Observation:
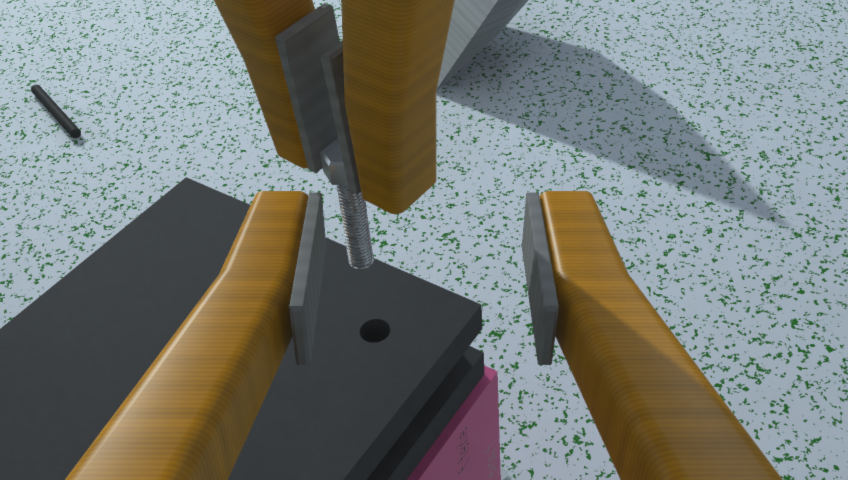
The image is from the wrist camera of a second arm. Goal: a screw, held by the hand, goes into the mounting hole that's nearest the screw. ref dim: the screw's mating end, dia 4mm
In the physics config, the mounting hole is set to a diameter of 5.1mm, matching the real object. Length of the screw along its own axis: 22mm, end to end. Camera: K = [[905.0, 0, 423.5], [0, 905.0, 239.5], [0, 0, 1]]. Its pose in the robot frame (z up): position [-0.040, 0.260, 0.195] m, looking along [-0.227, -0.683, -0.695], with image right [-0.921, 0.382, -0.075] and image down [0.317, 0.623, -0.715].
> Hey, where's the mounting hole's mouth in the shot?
(375, 330)

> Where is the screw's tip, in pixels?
(361, 261)

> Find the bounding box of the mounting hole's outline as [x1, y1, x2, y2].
[359, 319, 390, 342]

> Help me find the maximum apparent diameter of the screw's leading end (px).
25 px

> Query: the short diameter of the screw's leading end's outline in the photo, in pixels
17 px

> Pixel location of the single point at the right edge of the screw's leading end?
(374, 259)

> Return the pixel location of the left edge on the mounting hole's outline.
(359, 333)

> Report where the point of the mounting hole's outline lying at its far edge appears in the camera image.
(373, 319)

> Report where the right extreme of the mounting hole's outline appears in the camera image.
(390, 327)

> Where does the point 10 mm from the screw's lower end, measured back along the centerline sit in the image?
(354, 213)

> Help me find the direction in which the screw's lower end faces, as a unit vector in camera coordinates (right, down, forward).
[0.06, 0.74, 0.67]

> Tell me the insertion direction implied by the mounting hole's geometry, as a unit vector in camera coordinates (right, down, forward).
[0.08, 0.72, 0.69]

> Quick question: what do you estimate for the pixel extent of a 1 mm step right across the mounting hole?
6.1

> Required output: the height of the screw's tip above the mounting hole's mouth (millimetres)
12 mm

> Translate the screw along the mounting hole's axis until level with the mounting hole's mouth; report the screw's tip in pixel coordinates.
(370, 311)

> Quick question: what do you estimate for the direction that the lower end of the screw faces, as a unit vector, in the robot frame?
[0.02, 0.02, -1.00]

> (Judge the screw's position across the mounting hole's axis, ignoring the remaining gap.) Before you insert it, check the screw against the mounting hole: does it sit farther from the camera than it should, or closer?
Farther

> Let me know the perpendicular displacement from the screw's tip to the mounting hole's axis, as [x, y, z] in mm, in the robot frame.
[0.7, 4.2, 0.0]

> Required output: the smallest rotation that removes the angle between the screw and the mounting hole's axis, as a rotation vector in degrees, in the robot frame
[-1, 1, 0]

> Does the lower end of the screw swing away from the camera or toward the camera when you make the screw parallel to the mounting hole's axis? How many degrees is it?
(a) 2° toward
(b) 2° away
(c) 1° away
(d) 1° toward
b

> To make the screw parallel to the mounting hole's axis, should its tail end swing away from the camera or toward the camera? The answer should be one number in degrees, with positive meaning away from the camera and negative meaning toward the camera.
-2
